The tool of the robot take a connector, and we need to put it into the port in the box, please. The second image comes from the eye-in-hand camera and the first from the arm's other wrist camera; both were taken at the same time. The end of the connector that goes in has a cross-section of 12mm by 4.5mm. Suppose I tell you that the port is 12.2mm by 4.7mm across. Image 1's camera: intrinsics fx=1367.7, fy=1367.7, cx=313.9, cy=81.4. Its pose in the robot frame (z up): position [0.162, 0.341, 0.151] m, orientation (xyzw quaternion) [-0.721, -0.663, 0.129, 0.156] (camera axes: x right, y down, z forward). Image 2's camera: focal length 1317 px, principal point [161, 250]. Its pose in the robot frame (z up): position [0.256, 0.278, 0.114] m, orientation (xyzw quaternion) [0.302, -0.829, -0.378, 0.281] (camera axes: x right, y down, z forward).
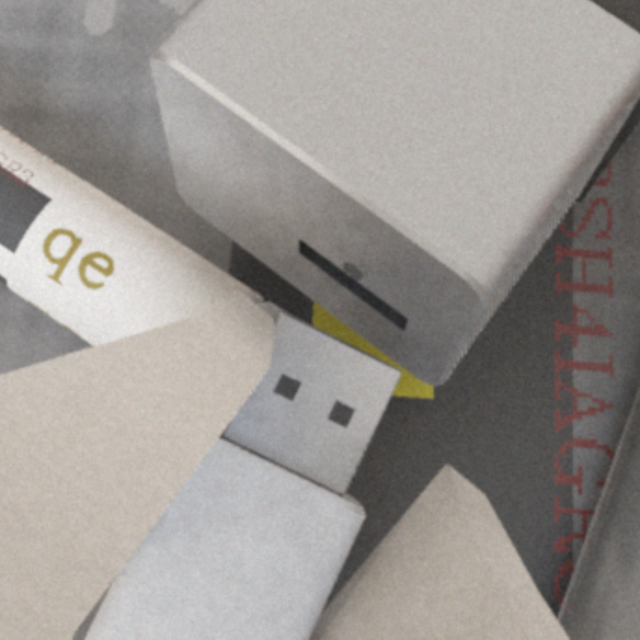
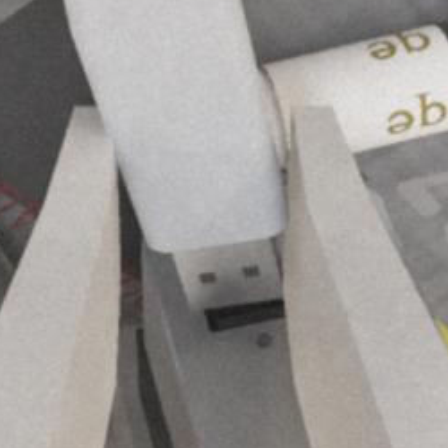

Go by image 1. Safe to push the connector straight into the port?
No. Swing the connector's rear end 12° left and 11° toward the camera, pivoting on its tip. Turn it 14° counterclockwise, as seen from its rear end. Shift the connector 0.21 cm left. Then guide it straight in.
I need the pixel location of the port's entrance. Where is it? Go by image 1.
[351, 284]
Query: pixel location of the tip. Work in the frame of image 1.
[339, 339]
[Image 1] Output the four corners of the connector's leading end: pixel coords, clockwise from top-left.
[276, 308], [281, 310], [403, 370], [394, 366]
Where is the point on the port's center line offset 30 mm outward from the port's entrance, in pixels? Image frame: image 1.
[138, 562]
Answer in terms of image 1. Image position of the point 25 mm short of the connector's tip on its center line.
[213, 604]
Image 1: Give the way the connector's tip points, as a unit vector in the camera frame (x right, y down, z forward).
[0.44, -0.88, 0.17]
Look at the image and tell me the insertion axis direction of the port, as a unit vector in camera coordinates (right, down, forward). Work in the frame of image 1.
[0.61, -0.73, 0.33]
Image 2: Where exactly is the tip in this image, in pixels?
[238, 292]
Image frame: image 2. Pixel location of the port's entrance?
[252, 307]
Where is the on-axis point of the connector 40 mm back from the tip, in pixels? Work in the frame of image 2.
[161, 35]
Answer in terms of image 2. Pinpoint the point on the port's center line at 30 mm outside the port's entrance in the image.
[266, 158]
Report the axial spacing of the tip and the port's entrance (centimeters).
0.47 cm
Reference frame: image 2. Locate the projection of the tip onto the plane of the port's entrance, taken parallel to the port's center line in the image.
[236, 312]
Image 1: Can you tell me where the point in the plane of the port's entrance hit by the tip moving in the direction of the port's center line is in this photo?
[370, 298]
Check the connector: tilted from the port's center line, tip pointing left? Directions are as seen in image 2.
no
